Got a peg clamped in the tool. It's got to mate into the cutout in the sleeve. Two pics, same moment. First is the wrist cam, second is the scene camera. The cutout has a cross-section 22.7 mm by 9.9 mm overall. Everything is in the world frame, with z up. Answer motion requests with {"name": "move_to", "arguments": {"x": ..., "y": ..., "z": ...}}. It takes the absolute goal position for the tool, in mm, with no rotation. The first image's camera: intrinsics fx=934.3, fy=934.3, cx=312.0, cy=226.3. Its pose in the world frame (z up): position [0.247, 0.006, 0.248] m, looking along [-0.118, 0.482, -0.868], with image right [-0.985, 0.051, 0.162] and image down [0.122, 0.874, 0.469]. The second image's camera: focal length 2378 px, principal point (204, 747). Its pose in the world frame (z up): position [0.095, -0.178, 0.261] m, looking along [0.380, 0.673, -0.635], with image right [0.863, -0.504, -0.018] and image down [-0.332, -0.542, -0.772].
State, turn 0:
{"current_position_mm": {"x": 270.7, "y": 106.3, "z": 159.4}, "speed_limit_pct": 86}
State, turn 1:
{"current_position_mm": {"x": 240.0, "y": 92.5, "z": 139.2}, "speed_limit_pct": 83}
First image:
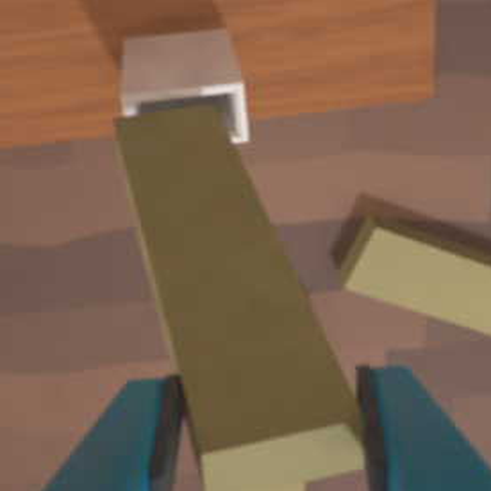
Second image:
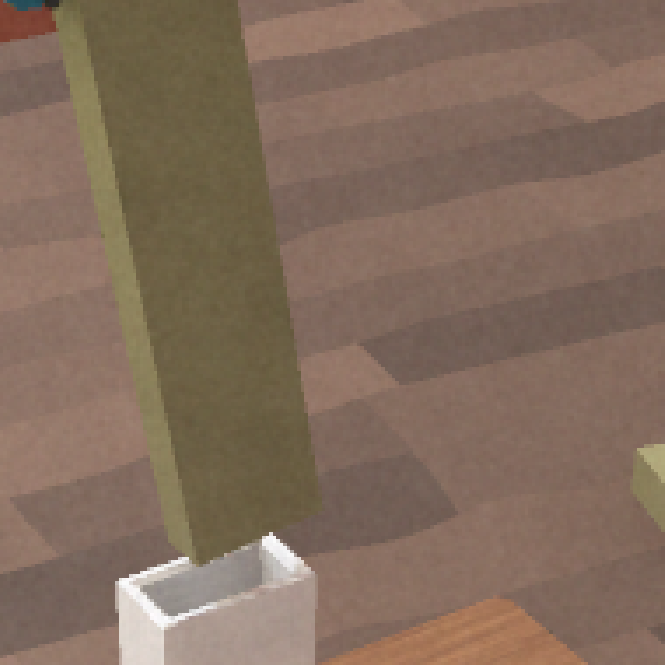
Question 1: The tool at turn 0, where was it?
{"x": 270.7, "y": 106.3, "z": 159.4}

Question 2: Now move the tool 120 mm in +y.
{"name": "move_to", "arguments": {"x": 240.0, "y": 212.5, "z": 139.2}}

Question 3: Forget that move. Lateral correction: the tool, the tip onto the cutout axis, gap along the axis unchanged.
{"name": "move_to", "arguments": {"x": 235.3, "y": 93.7, "z": 139.2}}
